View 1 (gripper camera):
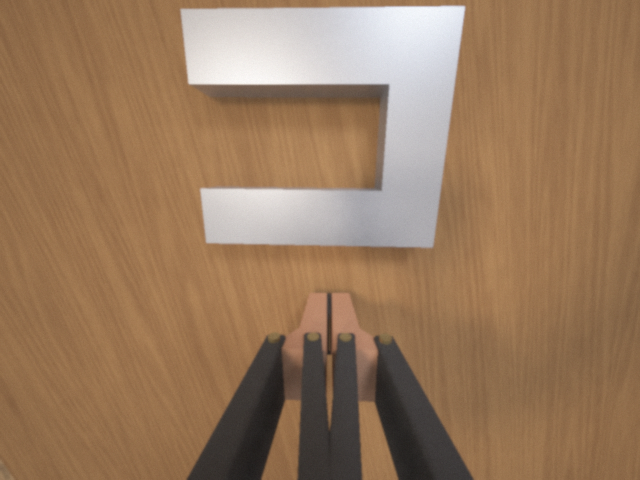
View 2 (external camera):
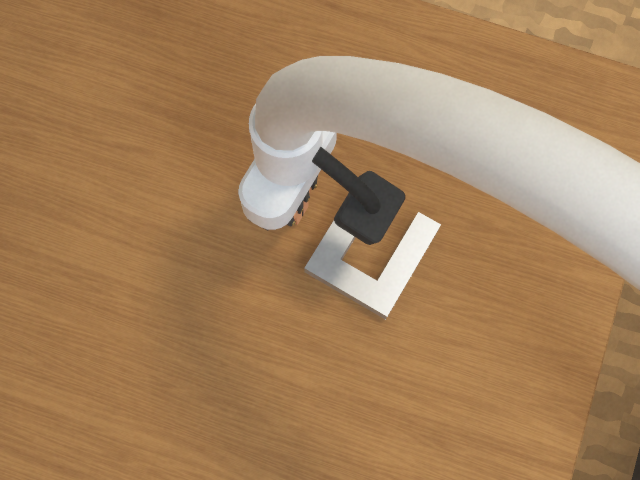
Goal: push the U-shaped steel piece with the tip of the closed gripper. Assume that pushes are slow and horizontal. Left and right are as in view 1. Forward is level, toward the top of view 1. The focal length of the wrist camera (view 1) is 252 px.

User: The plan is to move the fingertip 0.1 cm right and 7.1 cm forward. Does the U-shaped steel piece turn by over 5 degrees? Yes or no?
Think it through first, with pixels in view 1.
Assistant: The push goes from [329, 312] to [333, 182].
In view 1, it goes mostly up.
The center of mass is at [334, 142].
The push's line passes through the center of mass.
Pushing up, through the center of mass, slides it with almost no turn.
Answer: No

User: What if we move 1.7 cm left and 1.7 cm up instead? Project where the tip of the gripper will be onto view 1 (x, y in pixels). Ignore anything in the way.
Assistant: [294, 330]

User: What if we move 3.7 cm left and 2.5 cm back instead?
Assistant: [266, 348]
